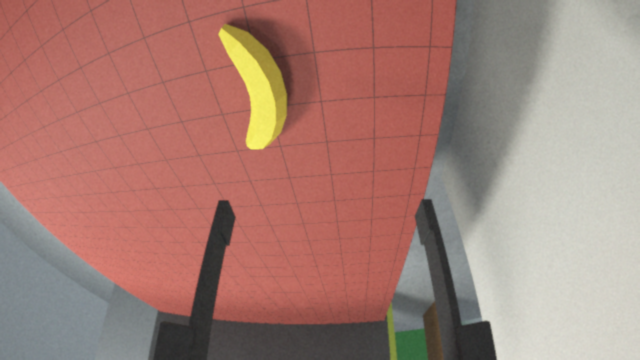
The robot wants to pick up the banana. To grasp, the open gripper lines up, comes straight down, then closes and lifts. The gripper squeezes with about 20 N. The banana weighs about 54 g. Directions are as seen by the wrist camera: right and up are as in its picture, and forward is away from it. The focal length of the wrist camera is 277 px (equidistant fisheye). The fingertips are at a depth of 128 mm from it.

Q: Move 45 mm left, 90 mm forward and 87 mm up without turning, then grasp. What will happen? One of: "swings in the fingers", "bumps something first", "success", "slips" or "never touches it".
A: success

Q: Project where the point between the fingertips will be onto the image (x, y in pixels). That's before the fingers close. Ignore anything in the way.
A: (268, 90)
